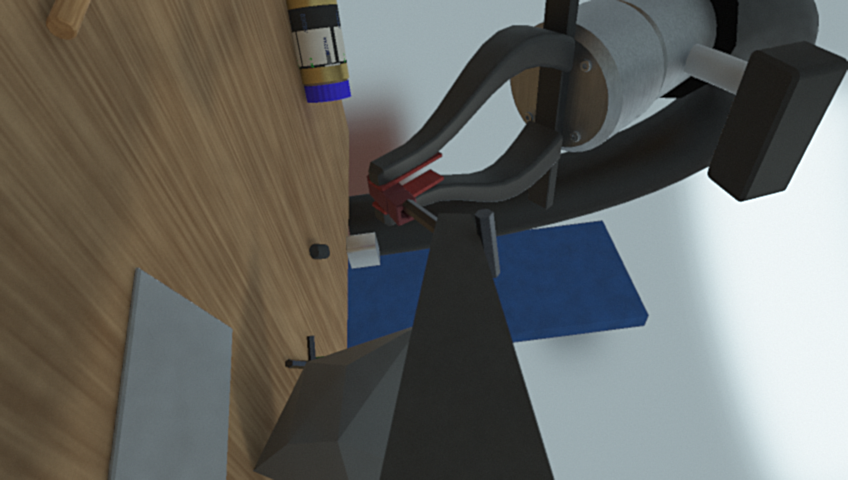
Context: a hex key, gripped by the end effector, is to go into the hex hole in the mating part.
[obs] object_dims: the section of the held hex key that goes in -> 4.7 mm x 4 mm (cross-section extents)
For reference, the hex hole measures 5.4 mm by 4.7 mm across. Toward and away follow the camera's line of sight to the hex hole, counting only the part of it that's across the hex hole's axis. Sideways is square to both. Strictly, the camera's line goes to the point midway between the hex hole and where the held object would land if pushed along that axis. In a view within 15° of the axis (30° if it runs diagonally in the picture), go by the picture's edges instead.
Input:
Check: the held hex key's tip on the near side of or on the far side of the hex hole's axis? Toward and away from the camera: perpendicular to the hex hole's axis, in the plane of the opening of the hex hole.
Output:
Near side

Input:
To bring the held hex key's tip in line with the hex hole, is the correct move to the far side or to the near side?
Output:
Far side

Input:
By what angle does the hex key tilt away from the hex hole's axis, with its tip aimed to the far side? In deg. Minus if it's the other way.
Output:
+10.1

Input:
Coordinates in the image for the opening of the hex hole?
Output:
(407,212)

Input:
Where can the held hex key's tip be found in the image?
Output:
(407,204)

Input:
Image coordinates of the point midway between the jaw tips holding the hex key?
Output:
(453,234)

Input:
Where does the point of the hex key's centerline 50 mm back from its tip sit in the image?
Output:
(495,270)

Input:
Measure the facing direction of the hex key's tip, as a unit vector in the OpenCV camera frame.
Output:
[-0.49, -0.40, 0.78]

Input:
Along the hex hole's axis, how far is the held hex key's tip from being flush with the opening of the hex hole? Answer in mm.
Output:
0.5 mm

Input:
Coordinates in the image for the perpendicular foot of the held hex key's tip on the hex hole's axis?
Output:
(408,213)

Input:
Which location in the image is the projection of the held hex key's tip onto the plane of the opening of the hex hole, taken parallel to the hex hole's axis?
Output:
(406,204)
